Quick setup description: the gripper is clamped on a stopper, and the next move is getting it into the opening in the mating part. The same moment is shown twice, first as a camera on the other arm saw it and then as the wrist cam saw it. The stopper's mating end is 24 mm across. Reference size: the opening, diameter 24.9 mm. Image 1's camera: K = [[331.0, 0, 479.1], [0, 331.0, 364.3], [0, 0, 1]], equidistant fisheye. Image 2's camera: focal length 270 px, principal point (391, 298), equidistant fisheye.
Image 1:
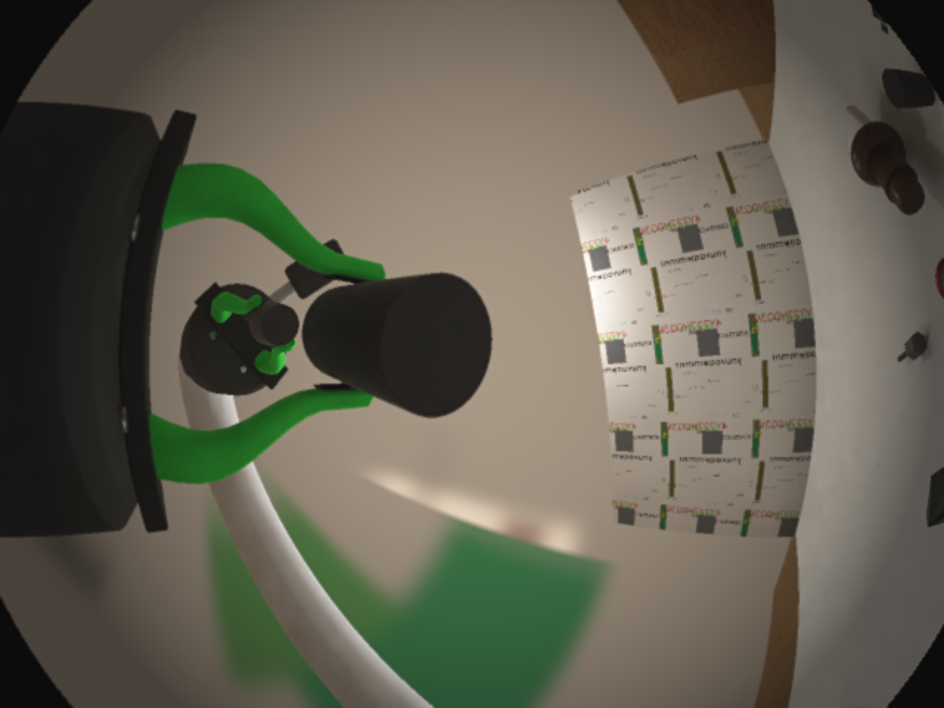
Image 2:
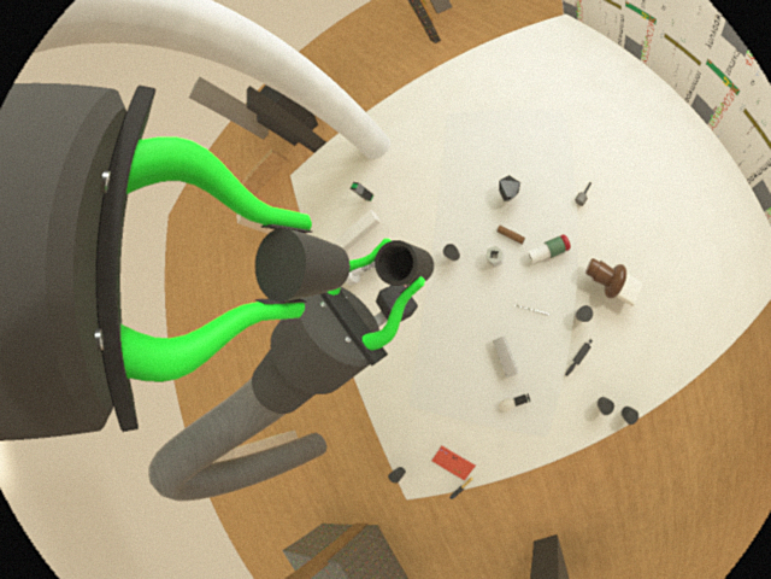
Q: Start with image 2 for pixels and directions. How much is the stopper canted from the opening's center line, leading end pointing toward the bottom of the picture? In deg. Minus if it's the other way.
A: 0
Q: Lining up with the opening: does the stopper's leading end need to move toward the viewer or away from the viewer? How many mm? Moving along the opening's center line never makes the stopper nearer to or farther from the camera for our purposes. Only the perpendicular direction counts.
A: Toward, 5 mm
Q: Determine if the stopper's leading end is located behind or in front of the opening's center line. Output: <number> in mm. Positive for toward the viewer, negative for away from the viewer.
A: -5
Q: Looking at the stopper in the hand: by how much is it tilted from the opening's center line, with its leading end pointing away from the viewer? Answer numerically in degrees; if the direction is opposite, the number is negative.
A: 0
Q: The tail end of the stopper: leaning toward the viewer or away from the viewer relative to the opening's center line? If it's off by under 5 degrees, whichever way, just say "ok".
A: ok
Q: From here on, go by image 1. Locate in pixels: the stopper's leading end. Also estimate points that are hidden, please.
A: (280, 324)
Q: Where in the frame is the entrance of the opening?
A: (344, 332)
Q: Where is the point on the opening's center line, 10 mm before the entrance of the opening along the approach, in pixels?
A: (334, 330)
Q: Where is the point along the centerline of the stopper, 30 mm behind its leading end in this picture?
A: (270, 323)
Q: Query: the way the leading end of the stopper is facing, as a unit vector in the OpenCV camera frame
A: [0.73, 0.13, -0.67]
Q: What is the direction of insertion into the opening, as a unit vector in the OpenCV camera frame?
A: [0.73, 0.13, -0.67]
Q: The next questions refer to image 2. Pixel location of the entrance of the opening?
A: (395, 262)
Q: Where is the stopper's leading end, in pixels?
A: (330, 267)
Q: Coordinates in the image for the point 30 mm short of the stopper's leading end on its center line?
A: (283, 265)
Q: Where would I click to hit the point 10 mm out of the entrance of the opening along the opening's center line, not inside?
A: (389, 262)
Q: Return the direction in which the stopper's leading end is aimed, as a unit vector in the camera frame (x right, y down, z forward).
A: [0.36, -0.07, 0.93]
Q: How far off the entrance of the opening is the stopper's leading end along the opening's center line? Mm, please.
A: 68 mm
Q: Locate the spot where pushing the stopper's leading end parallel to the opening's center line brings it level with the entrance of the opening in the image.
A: (387, 270)
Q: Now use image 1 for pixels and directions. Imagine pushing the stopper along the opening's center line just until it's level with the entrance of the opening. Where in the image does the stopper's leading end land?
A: (323, 331)
